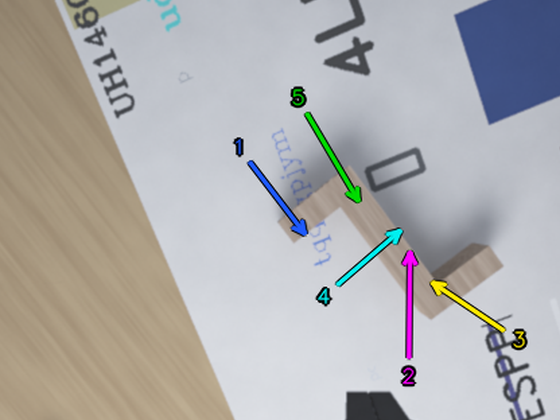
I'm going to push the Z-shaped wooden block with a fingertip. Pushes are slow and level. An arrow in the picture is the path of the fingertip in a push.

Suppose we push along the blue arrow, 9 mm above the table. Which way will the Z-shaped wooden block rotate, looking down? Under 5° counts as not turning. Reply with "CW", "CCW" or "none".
CCW

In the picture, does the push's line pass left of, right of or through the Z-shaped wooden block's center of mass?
Left of it

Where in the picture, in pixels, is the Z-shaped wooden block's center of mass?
[386, 243]

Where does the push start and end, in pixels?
From [250, 162] to [304, 233]
